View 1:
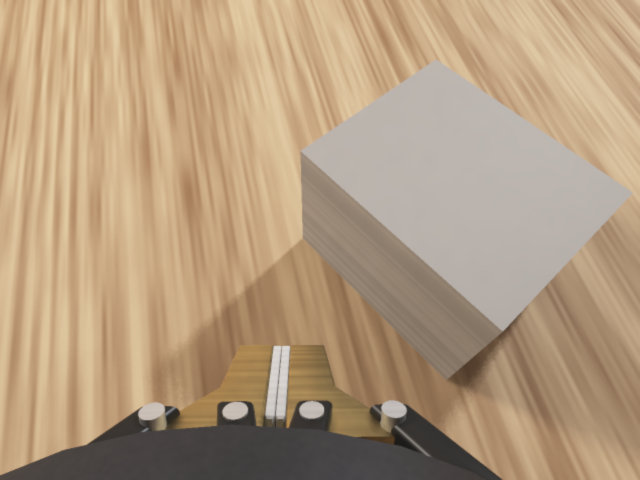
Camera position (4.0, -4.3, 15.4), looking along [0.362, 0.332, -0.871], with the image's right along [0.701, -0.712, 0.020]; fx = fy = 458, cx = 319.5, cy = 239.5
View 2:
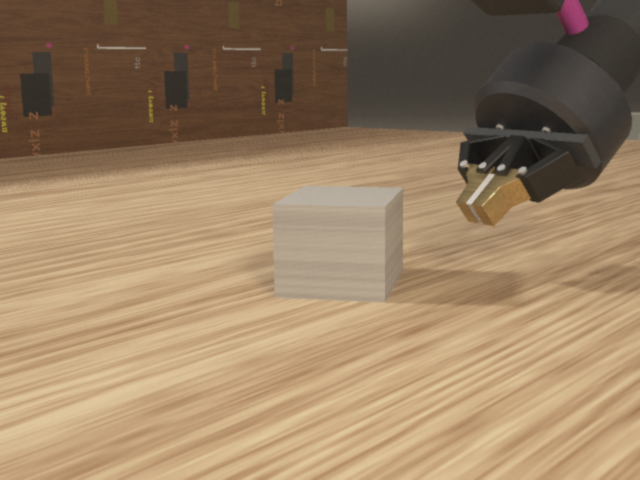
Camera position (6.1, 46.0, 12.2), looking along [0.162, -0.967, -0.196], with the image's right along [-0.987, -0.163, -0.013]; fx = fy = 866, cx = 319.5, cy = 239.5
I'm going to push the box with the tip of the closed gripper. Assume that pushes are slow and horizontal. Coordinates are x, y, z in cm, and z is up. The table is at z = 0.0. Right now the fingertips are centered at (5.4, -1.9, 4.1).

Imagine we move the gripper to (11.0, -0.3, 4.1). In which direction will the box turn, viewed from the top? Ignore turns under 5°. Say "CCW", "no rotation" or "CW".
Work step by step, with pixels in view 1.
The push goes from (282, 373) to (382, 199).
In view 1, it goes mostly up.
The center of mass is at (441, 219). Projected to the push's height, it's at (454, 191).
The push's line passes left of the center of mass.
Pushing up, left of the center of mass, turns it clockwise.
Answer: CW

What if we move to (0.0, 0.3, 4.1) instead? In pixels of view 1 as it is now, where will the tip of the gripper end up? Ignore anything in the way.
(29, 479)
